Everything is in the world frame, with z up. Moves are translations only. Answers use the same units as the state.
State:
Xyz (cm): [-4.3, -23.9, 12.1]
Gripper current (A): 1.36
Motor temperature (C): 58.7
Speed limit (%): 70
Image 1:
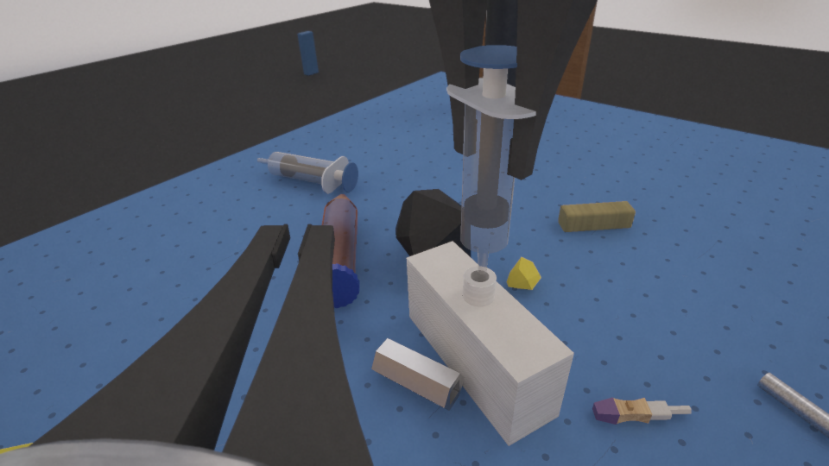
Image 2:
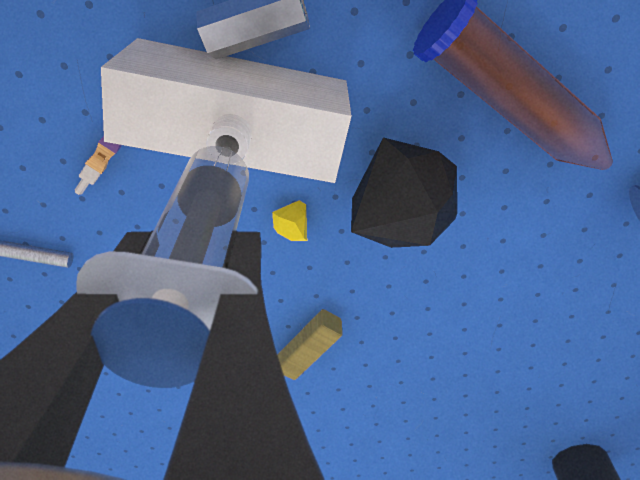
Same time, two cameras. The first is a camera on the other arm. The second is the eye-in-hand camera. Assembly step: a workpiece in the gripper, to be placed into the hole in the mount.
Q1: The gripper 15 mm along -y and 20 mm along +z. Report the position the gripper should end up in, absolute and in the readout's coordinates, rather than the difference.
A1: [-4.3, -25.4, 14.1]
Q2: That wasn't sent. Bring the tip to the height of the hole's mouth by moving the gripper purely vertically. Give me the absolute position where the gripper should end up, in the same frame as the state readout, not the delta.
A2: [-4.3, -23.9, 11.9]
